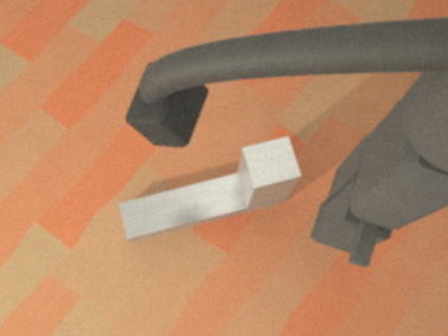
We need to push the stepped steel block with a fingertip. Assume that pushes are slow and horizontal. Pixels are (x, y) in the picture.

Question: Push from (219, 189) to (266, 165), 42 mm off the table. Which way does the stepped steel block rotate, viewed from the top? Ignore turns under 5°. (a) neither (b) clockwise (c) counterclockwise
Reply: a
